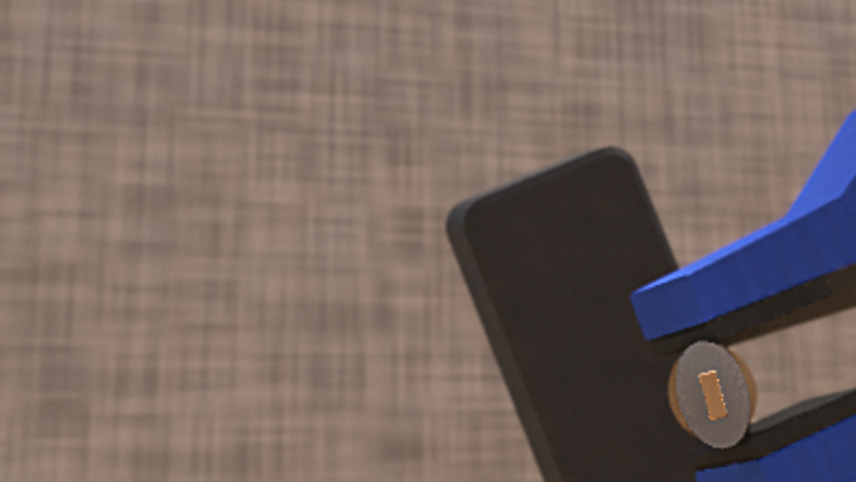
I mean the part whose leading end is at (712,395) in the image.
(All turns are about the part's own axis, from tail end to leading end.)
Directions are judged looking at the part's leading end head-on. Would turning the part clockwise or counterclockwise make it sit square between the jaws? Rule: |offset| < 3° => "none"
Counterclockwise

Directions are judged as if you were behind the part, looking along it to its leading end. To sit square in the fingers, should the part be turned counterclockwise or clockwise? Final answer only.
Clockwise
